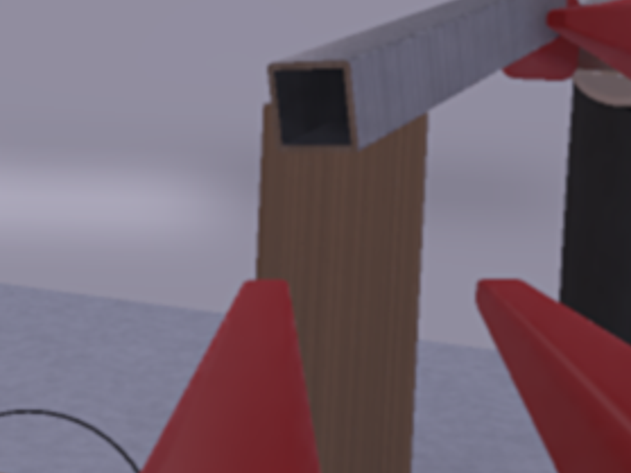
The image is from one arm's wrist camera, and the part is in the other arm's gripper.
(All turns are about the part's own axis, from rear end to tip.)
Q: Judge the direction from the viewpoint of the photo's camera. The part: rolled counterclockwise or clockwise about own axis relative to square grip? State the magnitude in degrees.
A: 4° counterclockwise
